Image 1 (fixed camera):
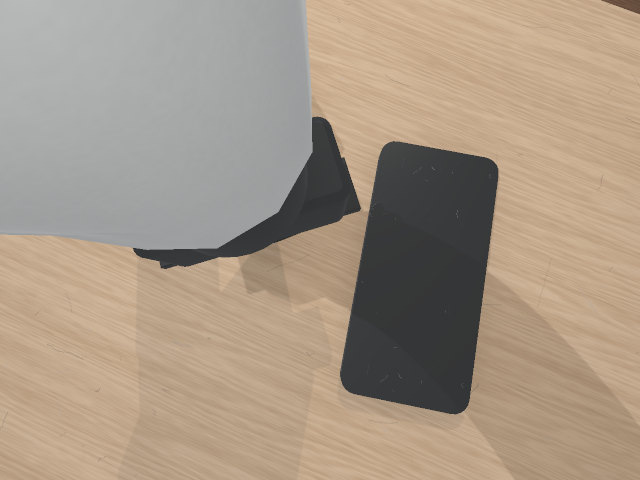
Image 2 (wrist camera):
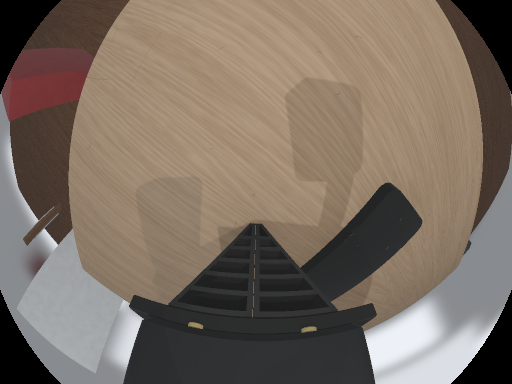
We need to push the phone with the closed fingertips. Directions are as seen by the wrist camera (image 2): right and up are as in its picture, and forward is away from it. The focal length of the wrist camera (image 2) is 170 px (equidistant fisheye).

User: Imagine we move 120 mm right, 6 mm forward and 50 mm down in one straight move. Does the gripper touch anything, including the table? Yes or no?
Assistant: No
